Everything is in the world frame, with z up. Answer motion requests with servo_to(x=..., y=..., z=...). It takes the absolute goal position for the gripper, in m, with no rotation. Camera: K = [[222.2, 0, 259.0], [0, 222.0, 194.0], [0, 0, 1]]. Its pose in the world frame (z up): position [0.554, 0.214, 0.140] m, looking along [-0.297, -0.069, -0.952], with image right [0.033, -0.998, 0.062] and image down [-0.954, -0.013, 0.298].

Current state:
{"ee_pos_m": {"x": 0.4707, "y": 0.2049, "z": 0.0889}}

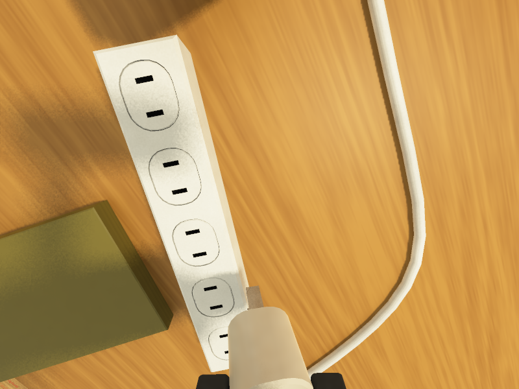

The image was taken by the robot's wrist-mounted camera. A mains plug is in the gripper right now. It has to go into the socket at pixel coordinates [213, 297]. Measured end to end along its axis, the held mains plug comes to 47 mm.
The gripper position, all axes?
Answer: {"x": 0.4707, "y": 0.2049, "z": 0.0889}

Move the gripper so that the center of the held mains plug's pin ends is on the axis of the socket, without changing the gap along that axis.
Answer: servo_to(x=0.4631, y=0.2256, z=0.0889)
